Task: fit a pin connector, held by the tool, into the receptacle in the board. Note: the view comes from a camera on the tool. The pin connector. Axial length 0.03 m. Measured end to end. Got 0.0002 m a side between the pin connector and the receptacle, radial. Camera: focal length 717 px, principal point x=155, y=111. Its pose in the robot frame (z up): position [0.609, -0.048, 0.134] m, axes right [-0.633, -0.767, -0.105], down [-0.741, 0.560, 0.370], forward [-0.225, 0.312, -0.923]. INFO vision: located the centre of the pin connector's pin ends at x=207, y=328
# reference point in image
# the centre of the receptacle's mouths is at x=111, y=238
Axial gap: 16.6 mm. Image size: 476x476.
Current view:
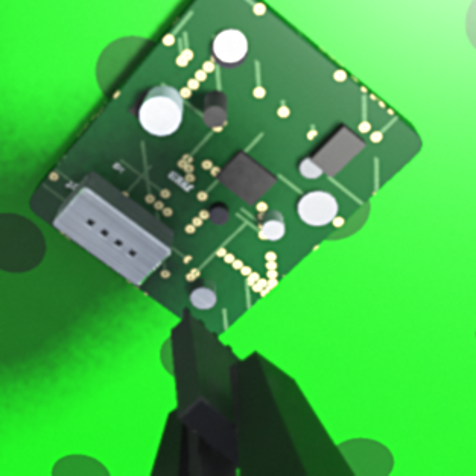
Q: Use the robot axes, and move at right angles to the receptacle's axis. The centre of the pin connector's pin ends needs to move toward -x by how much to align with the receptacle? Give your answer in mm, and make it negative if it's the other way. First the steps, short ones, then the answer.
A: Move to the right ≈ -20.5 mm, along [-0.74, -0.67, 0.00]
Move away from the viewer ≈ -4.0 mm, along [-0.67, 0.74, 0.00]
x: -20.5 × -0.74 + -4.0 × -0.67 = 17.8 mm
So: -17.8

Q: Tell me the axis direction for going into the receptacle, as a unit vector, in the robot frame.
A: [0.00, 0.00, -1.00]

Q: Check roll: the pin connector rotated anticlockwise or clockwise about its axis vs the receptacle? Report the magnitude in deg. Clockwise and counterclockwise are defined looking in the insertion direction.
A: clockwise, 6°

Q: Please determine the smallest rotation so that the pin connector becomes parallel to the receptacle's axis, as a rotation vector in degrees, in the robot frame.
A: [-12, -3, 0]

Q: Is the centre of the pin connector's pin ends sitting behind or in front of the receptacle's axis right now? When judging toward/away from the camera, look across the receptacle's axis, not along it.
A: behind

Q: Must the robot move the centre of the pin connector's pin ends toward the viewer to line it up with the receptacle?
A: yes

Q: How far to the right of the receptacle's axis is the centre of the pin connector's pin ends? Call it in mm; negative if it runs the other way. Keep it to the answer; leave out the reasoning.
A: 20.5

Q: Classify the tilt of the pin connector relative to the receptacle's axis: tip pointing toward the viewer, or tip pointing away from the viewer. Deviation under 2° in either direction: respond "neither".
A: away

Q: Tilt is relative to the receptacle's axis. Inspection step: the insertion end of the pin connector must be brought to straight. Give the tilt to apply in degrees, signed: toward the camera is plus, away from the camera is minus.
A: 11°
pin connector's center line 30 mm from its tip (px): x=228, y=439
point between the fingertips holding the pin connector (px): x=229, y=390
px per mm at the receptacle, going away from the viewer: 4.3
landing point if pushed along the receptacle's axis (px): x=210, y=274
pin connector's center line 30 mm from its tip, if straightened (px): x=199, y=469
